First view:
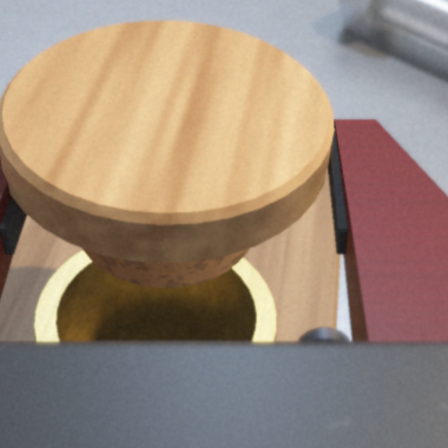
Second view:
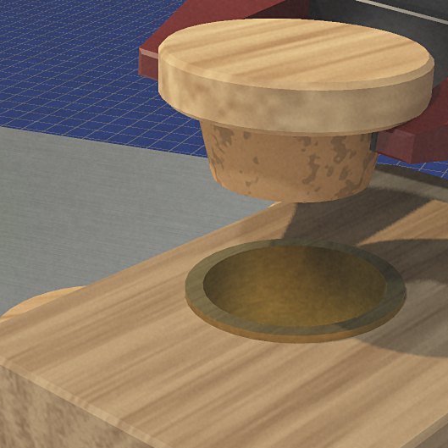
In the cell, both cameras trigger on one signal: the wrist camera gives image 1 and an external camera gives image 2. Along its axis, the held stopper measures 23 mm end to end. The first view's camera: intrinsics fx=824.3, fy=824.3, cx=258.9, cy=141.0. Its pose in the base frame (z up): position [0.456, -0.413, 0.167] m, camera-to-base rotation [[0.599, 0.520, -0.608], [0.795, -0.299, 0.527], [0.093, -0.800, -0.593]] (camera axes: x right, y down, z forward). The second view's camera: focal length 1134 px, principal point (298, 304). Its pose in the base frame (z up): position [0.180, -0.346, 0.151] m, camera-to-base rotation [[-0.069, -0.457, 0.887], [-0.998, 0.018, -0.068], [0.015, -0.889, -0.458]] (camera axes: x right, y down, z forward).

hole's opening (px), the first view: (157, 312)
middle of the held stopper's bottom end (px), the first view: (167, 219)
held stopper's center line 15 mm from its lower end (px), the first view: (168, 146)
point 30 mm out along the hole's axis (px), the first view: (161, 179)
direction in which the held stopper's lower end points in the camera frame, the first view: [-0.08, 0.78, 0.62]
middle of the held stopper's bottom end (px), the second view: (291, 174)
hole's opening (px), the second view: (295, 283)
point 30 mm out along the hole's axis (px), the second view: (297, 131)
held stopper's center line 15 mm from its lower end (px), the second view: (294, 92)
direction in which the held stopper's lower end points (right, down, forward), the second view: [-0.05, 0.90, 0.44]
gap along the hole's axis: 21.8 mm
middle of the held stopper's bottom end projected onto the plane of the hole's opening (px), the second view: (289, 282)
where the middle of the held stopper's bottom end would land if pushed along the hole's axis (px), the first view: (164, 311)
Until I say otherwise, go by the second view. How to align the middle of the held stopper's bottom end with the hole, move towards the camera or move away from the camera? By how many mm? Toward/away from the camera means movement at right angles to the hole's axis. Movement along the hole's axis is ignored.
0.4 mm towards
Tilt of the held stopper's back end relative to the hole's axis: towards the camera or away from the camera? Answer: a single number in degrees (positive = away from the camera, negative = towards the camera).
1
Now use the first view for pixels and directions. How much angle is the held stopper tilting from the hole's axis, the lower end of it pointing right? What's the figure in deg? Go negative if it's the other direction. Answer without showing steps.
1
